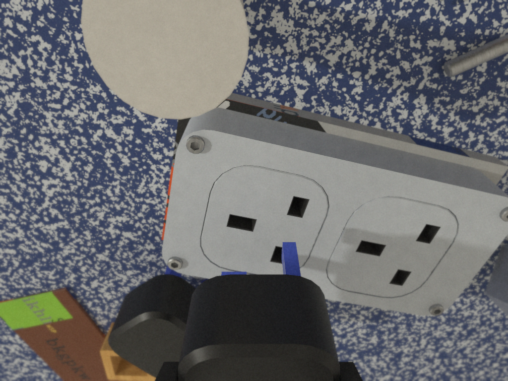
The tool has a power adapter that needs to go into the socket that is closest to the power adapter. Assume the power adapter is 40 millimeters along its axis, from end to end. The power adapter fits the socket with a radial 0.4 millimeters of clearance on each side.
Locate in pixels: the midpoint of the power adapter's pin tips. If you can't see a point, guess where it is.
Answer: [257, 274]
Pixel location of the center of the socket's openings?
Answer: [262, 227]
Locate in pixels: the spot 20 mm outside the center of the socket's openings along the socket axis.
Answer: [263, 267]
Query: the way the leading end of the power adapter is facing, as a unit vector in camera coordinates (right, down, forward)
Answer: [0.00, -0.52, 0.85]
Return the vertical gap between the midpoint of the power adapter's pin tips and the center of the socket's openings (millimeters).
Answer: 15
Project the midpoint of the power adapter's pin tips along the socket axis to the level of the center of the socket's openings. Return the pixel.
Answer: [257, 244]
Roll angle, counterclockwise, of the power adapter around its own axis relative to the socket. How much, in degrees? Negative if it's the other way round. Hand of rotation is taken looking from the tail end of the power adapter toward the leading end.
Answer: 14
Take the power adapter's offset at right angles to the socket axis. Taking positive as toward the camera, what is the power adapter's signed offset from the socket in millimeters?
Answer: -8 mm
